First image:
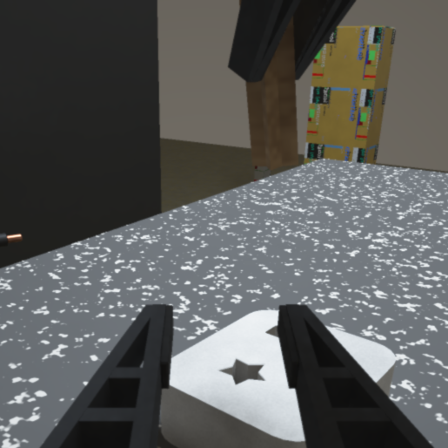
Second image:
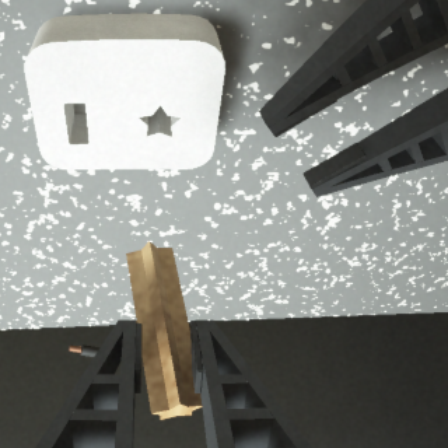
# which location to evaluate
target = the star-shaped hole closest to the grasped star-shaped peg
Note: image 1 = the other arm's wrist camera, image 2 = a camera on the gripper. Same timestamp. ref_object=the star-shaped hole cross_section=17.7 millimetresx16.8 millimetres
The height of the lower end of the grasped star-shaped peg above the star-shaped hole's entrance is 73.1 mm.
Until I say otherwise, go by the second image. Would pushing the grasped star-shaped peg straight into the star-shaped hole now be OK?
Not yet. Tilt the grasped star-shaped peg's rear end 8 degrees left and 4 degrees towards the camera, pivoting on its leading end. Shift the grasped star-shaped peg 4.6 mm right and 4.8 mm away from the camera. Then guide it straight in.
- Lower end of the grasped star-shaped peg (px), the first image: [277, 163]
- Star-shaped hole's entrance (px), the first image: [243, 371]
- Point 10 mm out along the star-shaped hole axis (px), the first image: [245, 347]
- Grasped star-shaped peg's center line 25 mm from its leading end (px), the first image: [271, 73]
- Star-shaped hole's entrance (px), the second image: [159, 123]
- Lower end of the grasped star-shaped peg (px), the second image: [149, 254]
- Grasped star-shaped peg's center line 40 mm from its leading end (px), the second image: [171, 378]
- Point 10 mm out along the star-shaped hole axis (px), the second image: [160, 138]
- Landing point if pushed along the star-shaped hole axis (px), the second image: [148, 114]
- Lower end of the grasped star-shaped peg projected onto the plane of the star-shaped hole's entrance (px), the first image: [262, 370]
